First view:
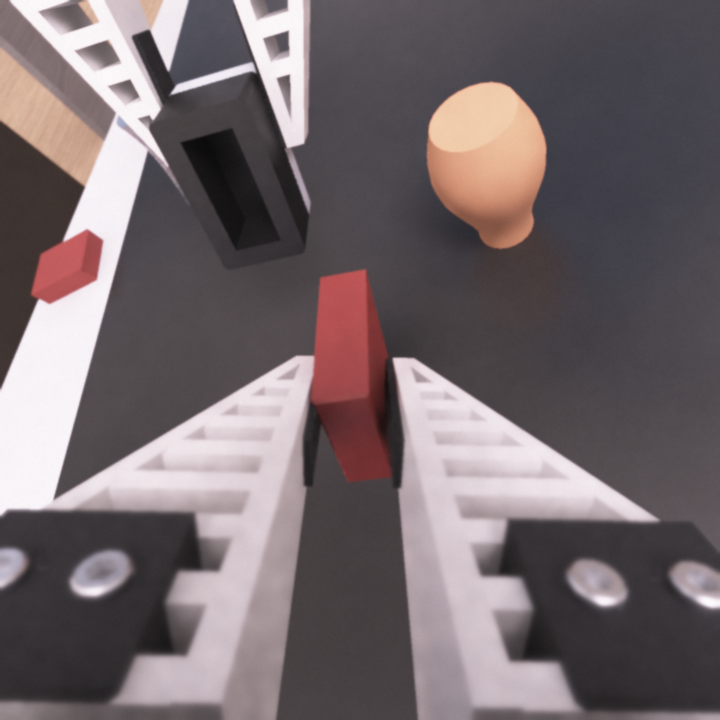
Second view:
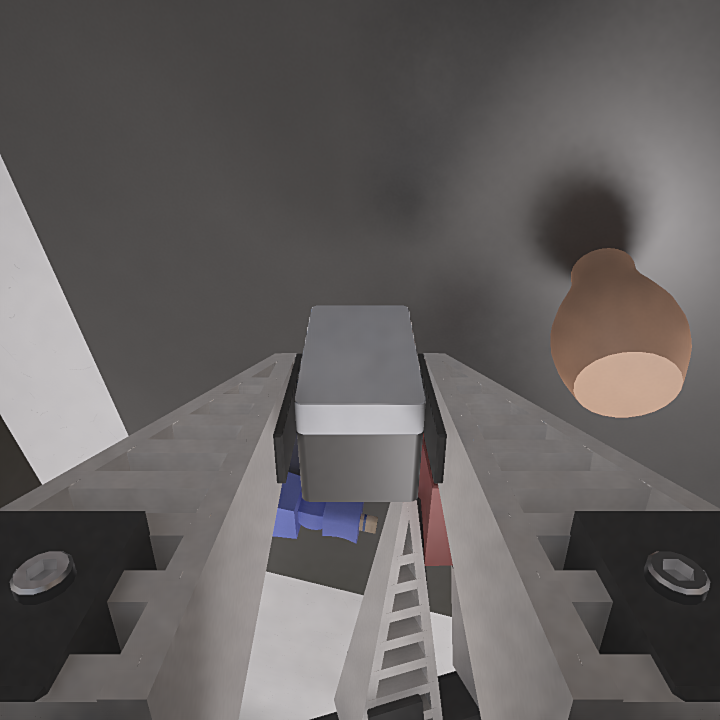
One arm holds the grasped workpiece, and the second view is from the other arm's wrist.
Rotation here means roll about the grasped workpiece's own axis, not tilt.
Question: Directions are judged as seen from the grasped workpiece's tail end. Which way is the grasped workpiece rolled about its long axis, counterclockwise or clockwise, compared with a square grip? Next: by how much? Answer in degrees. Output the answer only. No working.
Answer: Counterclockwise, 13°
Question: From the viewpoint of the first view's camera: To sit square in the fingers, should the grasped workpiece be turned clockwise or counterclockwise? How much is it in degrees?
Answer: Clockwise, 13°
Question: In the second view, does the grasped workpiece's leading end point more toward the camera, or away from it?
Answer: Toward
